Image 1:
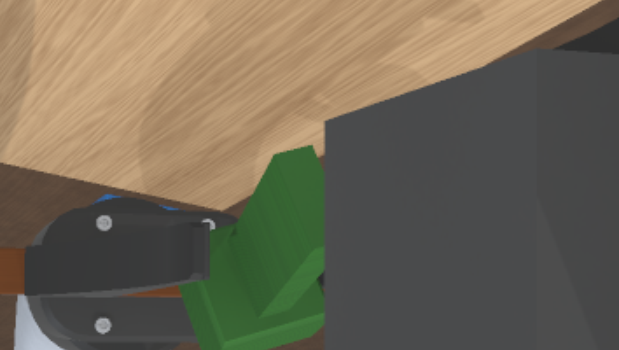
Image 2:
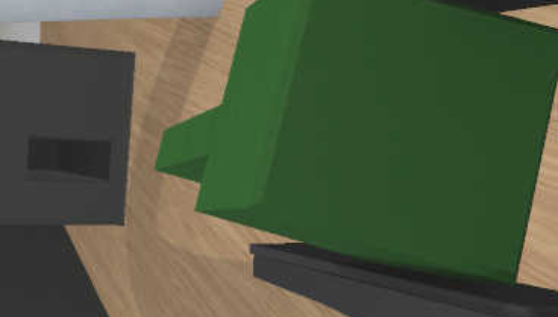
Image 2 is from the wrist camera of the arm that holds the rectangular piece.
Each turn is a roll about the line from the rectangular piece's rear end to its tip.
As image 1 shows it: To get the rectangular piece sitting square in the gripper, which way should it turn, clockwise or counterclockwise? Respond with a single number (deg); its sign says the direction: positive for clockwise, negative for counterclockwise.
14.6
